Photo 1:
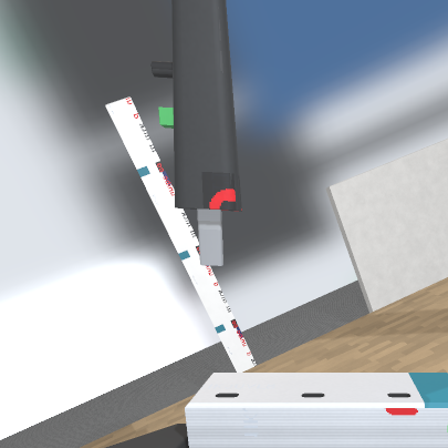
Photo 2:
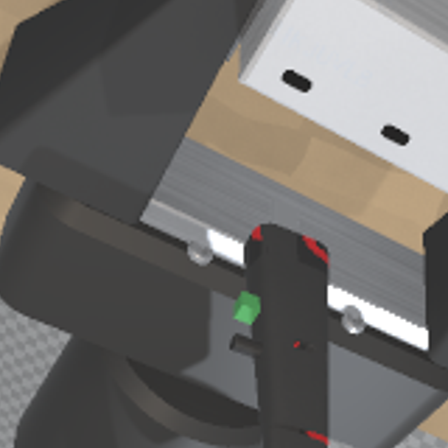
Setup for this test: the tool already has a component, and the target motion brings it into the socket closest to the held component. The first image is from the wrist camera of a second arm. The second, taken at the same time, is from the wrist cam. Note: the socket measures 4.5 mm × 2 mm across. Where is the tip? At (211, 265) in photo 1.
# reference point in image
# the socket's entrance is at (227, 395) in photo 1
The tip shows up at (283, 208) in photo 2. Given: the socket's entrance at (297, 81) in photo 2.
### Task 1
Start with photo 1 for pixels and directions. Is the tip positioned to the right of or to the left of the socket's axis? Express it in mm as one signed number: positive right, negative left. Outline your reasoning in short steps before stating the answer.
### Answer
Tip at (211, 265), socket at (227, 395)
Gap along the axis ≈ 27.2 mm
Pushed straight in, it lands at (223, 402)
Its miss has a component of 4.4 px left
Scale that way ≈ 4.95 px/mm
Offset = 4.4 / 4.95 = 0.9 mm
Answer: -0.9

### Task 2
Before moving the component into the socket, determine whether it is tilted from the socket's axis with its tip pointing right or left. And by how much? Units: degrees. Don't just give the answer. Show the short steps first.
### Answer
Tip at (211, 265)
30 mm back along its center line: (203, 75)
If it were straight, that would be at (196, 75)
The difference has a component of 6.8 px right
At about 6.41 px/mm, that's 6.8 / 6.41 = 1.1 mm
Its back end leans asin(1.1 / 30) = 2° that way, so its tip points left
Answer: left, 2°

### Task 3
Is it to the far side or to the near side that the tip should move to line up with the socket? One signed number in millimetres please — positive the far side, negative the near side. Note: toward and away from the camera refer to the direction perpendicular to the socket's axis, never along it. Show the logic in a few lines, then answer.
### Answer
Photo 1: tip at (211, 265), socket at (227, 395)
Photo 2: tip at (283, 208), socket at (297, 81)
Let g be the gap along the axis, d the offset away from photo 1's camera, and s the offset to the right in photo 1
s ≈ -0.9 mm
In photo 1 it looks 24.0 mm out along the axis: 0.94 g + 0.35 d = 24.0
In photo 2 it looks 16.7 mm out along the axis: 0.5 g - 0.83 d + 0.25 s = 16.7
Solving: g = 27.1 mm, d = -4.1 mm
Answer: +4.1
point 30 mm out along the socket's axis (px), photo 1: (215, 248)
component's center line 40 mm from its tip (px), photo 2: (294, 418)
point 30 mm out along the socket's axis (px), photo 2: (298, 198)
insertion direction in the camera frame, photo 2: [-0.02, -0.77, 0.64]
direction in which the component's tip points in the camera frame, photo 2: [-0.05, -0.78, 0.63]
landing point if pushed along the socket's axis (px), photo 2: (284, 103)

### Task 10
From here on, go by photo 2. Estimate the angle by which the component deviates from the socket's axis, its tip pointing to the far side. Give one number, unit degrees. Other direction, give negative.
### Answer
-1
